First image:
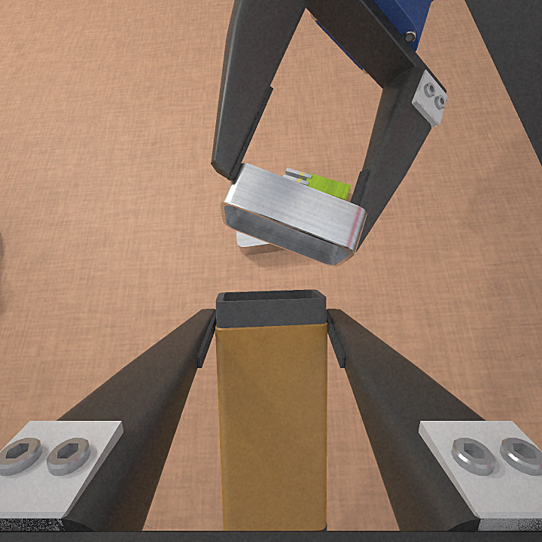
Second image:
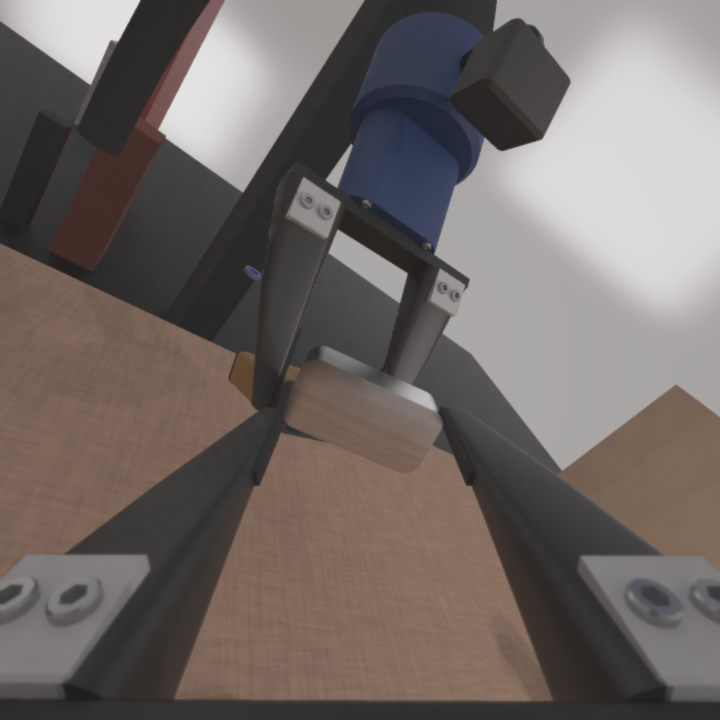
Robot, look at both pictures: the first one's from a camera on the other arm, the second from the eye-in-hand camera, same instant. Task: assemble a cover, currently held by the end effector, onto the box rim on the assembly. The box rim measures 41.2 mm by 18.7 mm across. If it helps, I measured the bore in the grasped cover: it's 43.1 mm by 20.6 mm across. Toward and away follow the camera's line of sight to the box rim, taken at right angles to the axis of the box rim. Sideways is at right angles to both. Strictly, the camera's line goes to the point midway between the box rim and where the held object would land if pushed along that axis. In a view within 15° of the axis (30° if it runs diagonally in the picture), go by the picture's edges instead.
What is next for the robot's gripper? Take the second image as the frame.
Tilt the cover's tail end 23 deg toward the top of the picture and 19 deg to the far side, pivoting on its leading end. Roll it 3 deg counterclockwise, as seen from its tail end. Shift the cover 11.4 mm toward the bottom of the picture and 6.9 mm to the far side. Then guide it straight on.
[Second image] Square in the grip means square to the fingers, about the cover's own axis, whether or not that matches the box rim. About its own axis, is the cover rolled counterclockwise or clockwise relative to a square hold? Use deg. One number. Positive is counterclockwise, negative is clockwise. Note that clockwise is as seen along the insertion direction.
-26
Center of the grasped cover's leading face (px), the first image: (284, 237)
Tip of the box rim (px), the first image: (270, 295)
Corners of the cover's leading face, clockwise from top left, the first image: (218, 198), (359, 252), (336, 268), (222, 226)
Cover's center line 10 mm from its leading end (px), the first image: (293, 212)
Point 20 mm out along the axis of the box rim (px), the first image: (269, 244)
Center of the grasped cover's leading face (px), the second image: (362, 399)
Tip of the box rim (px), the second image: (333, 419)
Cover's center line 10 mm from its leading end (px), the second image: (362, 412)
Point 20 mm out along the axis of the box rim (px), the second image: (357, 435)
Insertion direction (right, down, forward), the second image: [-0.47, -0.14, 0.87]
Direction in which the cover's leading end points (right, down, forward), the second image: [0.01, -0.31, 0.95]
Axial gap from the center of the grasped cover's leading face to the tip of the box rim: 22.4 mm
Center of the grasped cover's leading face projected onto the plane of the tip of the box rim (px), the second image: (335, 386)
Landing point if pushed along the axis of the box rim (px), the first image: (284, 301)
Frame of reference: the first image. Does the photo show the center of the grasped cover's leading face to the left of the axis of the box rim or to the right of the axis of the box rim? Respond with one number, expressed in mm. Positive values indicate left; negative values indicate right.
-5.4
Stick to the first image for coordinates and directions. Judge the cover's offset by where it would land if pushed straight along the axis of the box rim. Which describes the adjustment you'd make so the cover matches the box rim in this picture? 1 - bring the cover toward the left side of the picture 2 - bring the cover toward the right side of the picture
1
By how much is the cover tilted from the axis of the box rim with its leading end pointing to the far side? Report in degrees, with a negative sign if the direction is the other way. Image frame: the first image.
-22
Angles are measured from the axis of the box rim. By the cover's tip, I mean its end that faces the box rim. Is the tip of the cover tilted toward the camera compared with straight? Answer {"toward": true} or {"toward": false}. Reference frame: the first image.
{"toward": true}
